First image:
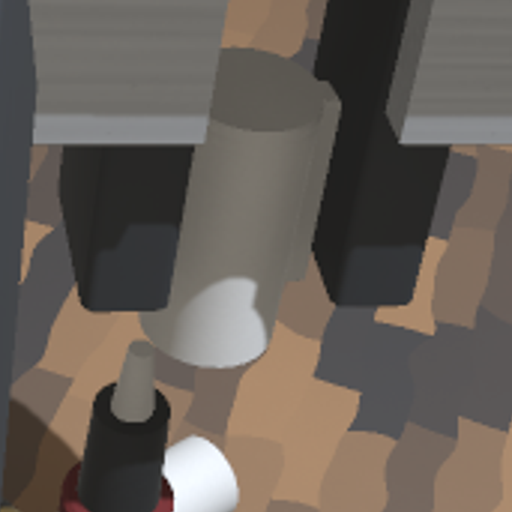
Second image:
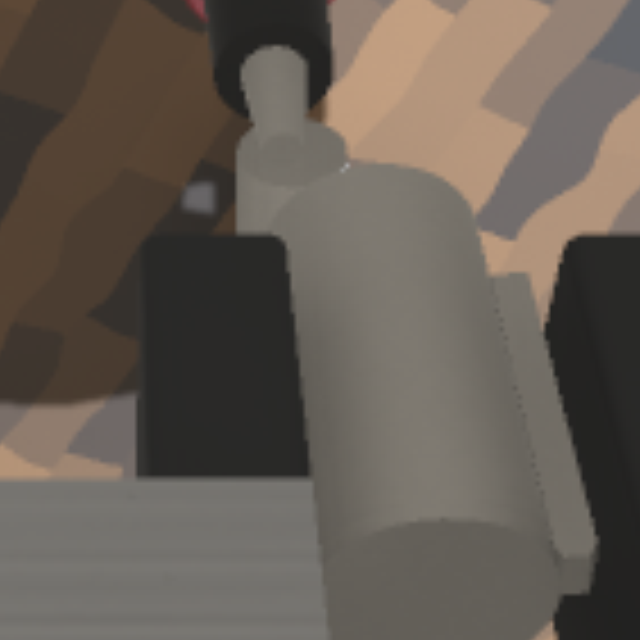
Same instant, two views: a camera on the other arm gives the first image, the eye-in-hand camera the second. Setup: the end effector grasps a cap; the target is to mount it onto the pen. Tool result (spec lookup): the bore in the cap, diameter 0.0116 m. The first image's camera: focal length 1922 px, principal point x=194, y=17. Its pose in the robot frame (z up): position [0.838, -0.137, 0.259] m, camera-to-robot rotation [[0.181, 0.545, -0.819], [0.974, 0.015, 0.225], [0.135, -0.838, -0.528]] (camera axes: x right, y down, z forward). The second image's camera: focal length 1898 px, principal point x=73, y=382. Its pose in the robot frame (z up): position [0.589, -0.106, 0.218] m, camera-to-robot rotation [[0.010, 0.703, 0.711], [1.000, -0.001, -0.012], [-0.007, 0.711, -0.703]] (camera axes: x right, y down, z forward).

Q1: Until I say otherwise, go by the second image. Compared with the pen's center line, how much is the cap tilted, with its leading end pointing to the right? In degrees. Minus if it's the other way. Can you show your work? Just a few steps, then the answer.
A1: Leading end at x=369, y=245
30 mm back along its center line: x=426, y=572
If it were straight, that would be at x=420, y=572
The difference has a component of 5.6 px to the right
At about 16.74 px/mm, that's 5.6 / 16.74 = 0.3 mm
Its rear end leans asin(0.3 / 30) = 1° that way, so its leading end points to the left
Final answer: -1

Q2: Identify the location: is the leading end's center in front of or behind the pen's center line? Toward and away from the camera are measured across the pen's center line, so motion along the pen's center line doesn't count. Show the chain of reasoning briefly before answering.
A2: The second image: leading end at x=369, y=245, pen at x=282, y=150
The first image: leading end at x=205, y=322, pen at x=141, y=348
Let g be the gap along the axis, d the offset away from the second image's camera, and s the offset to the right in the second image
s ≈ 5.3 mm
In the second image it looks 7.5 mm out along the axis: 0.63 g + 0.78 d - 0.02 s = 7.5
In the first image it looks 4.0 mm out along the axis: 0.75 g - 0.6 d + 0.29 s = 4.0
Solving: g = 6.7 mm, d = 4.3 mm
Final answer: Behind
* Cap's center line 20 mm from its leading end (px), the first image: x=233, y=181
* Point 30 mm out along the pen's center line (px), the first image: x=175, y=138
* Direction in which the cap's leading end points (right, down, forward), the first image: [-0.15, 0.84, 0.53]
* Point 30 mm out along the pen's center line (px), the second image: x=316, y=453
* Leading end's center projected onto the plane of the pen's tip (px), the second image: x=360, y=185
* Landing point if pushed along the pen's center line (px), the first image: x=197, y=366
